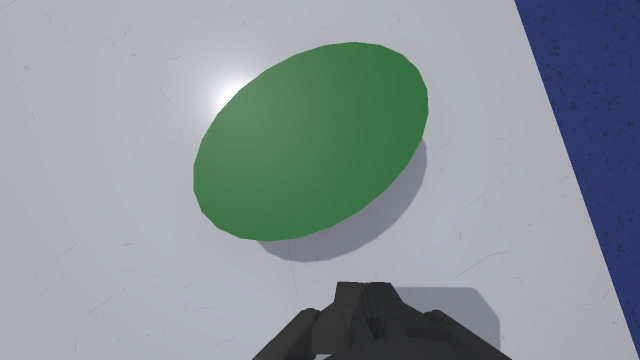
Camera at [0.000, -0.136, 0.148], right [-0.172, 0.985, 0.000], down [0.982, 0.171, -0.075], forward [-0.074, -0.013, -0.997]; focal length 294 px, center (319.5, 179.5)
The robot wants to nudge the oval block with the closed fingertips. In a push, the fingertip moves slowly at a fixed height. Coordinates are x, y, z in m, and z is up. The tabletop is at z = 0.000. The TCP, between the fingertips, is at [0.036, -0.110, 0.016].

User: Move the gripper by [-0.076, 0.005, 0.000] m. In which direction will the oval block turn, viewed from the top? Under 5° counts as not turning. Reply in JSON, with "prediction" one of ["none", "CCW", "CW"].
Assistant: {"prediction": "CCW"}
